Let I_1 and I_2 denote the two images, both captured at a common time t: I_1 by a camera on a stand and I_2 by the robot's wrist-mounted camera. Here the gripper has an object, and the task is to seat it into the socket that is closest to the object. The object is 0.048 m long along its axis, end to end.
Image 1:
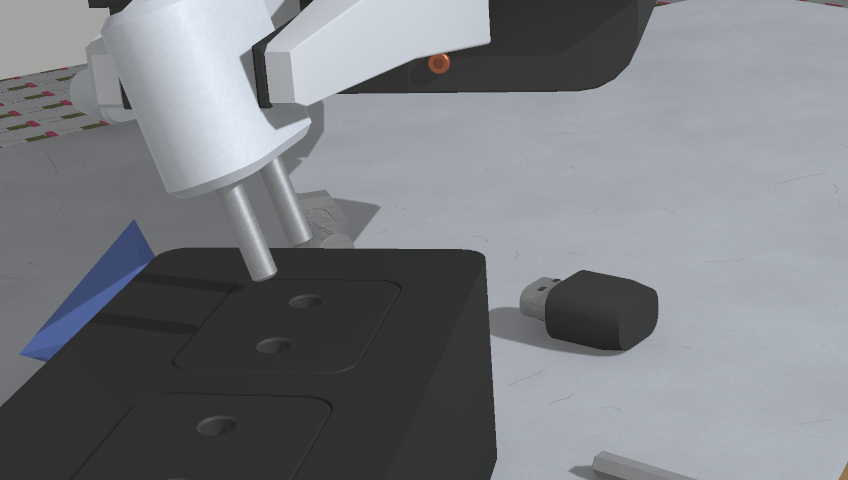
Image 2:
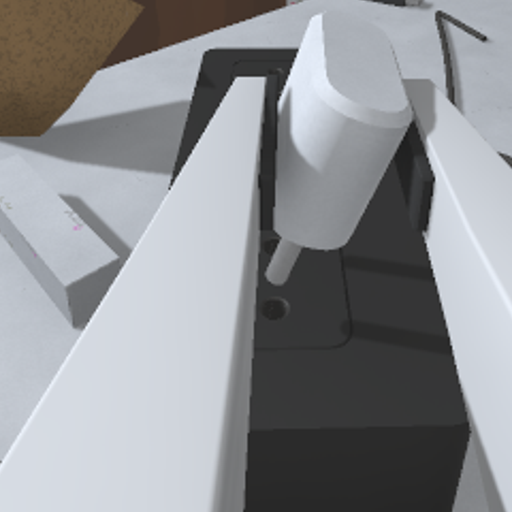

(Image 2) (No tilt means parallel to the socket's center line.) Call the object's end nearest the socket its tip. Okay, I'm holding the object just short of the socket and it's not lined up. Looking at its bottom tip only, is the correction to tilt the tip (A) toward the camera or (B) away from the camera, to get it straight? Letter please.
A
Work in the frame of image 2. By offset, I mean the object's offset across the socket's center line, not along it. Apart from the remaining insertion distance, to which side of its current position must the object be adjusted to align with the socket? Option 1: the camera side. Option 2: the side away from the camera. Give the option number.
2
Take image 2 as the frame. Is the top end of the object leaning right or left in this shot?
Right.
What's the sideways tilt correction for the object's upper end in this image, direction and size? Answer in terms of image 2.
Left, 18°
